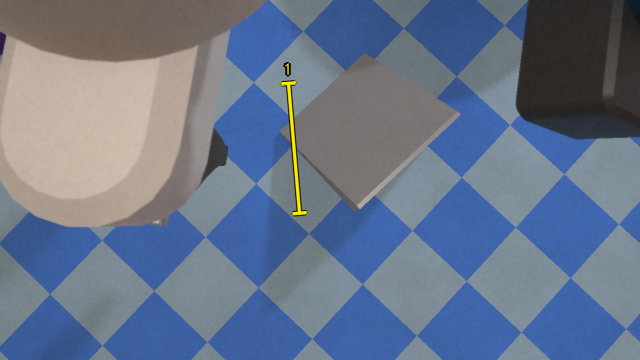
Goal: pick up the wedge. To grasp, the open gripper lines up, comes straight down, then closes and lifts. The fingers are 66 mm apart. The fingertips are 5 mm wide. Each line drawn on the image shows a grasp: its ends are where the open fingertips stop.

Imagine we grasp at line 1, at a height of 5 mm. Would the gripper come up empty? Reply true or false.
true
